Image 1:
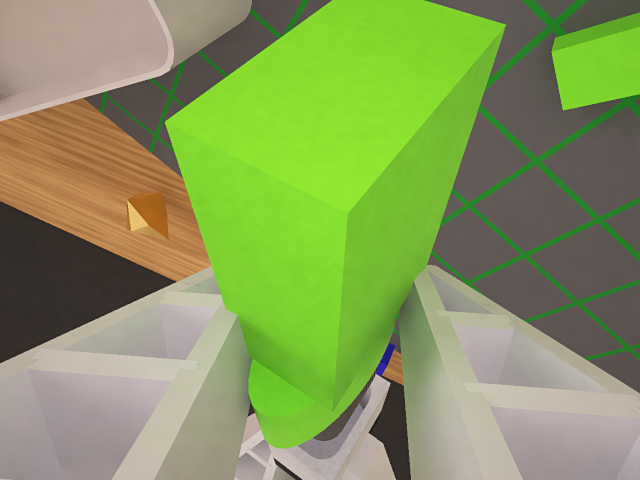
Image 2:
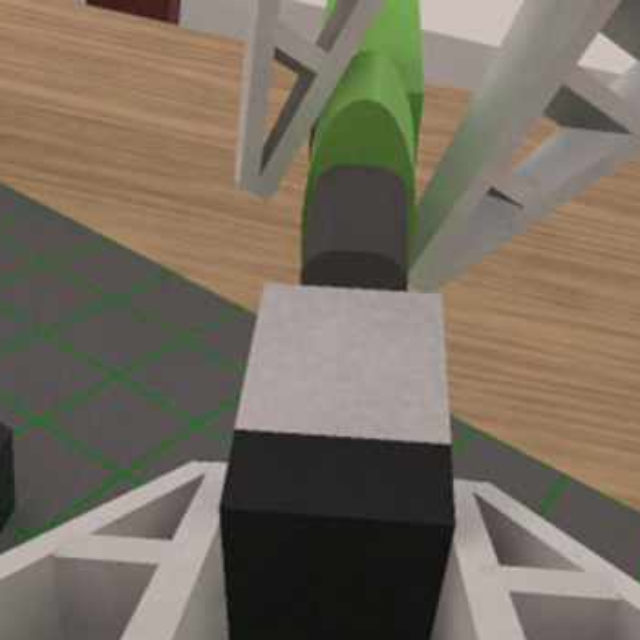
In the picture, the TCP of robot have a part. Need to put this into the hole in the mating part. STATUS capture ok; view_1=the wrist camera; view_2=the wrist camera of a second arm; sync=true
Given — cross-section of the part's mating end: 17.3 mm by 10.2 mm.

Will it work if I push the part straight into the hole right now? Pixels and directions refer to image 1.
Yes. It's lined up and straight, so slide it straight in.

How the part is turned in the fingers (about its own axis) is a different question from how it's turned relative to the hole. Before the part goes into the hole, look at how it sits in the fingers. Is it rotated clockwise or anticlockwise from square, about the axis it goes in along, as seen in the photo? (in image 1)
It's rotated clockwise from square.

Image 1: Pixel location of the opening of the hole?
[330, 408]

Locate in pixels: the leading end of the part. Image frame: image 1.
[332, 389]

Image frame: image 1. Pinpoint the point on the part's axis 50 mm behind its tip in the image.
[346, 185]

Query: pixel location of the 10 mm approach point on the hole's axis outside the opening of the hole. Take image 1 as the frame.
[331, 389]

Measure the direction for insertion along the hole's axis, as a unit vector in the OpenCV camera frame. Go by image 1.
[0.00, 0.61, 0.79]

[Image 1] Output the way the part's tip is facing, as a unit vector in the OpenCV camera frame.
[0.00, 0.61, 0.79]

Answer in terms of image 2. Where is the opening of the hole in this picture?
[345, 389]

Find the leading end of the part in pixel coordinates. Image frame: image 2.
[350, 325]

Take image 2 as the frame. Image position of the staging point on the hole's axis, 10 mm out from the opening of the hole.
[350, 322]

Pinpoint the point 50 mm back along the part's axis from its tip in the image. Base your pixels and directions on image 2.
[365, 110]

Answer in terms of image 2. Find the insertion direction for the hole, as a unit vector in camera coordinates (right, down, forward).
[-0.08, 0.69, -0.72]

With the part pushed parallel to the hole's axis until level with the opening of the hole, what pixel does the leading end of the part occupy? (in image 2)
[346, 391]

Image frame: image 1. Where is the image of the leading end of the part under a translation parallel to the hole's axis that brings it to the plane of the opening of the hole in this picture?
[331, 407]

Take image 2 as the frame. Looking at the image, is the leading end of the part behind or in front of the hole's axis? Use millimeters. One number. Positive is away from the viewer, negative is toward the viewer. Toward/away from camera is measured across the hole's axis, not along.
0
